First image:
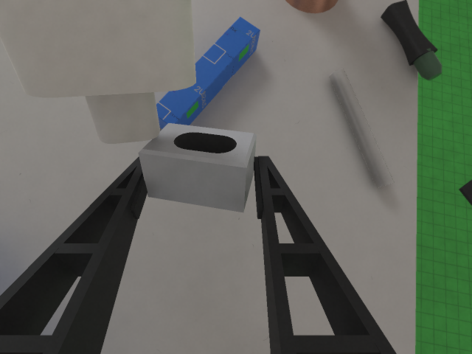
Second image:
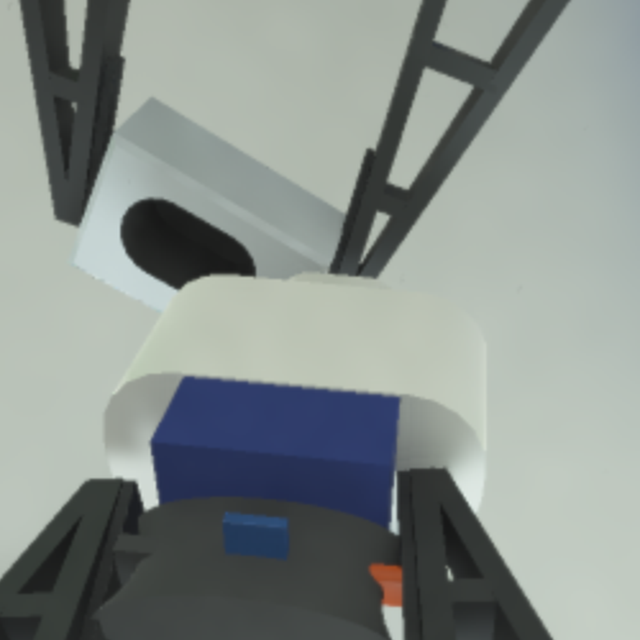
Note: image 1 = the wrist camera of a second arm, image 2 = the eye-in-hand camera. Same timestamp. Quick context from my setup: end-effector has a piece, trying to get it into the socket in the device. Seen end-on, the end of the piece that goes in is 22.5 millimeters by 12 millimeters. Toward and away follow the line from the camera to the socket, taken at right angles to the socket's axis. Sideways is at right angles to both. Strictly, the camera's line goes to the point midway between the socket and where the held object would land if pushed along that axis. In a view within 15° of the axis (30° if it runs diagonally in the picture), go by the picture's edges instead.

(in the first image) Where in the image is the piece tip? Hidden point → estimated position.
[130, 135]

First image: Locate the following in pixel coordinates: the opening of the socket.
[205, 142]

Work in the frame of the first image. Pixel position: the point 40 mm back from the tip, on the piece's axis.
[101, 12]

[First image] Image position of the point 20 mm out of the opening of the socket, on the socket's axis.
[203, 92]

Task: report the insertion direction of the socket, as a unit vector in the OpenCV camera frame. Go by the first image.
[-0.03, 0.81, 0.58]

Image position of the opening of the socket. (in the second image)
[188, 255]

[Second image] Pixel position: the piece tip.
[340, 304]

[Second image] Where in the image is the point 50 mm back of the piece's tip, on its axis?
[292, 469]

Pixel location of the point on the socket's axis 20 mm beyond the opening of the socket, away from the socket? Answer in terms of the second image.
[156, 305]

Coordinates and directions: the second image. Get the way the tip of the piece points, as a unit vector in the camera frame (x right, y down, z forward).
[0.09, -0.65, 0.76]

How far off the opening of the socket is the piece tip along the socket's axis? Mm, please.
3 mm

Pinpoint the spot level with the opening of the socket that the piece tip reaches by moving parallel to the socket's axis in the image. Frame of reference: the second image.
[342, 296]

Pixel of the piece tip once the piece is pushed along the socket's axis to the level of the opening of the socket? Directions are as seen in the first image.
[132, 143]

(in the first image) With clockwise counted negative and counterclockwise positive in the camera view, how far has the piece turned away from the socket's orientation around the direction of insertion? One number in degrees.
+27°

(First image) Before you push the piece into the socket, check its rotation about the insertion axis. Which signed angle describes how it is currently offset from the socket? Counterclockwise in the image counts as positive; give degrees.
+27°

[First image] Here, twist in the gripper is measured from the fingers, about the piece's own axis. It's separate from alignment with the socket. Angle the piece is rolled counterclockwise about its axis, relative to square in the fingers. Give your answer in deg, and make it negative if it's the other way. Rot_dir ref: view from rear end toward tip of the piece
-4

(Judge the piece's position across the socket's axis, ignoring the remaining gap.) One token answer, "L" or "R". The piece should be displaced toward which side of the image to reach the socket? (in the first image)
R

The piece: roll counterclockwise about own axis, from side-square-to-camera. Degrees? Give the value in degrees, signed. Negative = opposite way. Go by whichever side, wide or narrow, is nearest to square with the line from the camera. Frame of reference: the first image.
-8

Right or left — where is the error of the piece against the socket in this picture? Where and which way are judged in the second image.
Right

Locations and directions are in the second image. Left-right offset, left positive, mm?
-28 mm
